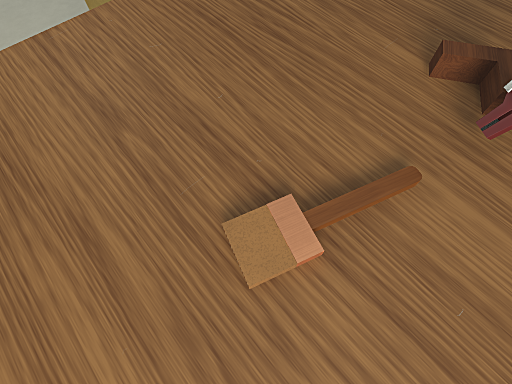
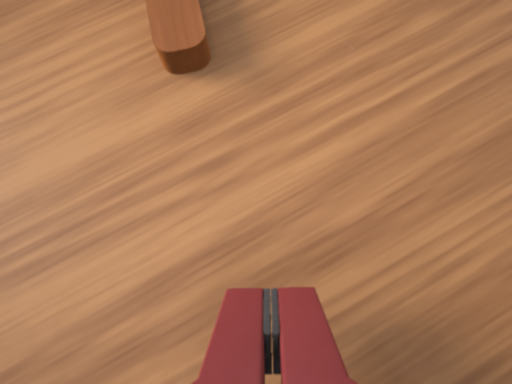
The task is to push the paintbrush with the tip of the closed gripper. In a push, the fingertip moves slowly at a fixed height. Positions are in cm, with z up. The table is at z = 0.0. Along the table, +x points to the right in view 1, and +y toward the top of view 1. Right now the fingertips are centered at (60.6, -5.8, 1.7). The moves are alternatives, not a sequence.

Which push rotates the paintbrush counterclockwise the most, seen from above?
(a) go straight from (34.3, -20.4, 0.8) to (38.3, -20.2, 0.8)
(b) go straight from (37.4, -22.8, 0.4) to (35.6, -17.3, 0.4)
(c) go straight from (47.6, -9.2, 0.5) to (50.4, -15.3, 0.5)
(a)

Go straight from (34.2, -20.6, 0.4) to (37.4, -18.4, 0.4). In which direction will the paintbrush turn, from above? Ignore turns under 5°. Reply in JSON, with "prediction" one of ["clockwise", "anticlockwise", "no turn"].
{"prediction": "no turn"}

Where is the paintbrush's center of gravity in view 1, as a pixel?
(306, 223)

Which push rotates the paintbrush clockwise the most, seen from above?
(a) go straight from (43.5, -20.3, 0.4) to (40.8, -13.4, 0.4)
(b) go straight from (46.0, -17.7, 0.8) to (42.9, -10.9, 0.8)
(a)

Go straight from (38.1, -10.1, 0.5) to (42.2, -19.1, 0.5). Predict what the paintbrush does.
It slides, and turns counterclockwise by about 30° (seen from above).

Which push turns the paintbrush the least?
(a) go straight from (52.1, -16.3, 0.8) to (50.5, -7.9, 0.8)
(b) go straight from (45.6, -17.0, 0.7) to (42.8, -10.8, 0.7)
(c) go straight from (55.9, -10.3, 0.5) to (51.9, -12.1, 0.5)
(c)

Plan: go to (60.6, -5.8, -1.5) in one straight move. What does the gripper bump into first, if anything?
The table

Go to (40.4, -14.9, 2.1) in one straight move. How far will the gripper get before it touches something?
All the way

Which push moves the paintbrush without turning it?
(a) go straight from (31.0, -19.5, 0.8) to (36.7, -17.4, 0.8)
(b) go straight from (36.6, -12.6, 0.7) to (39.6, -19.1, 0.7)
(a)
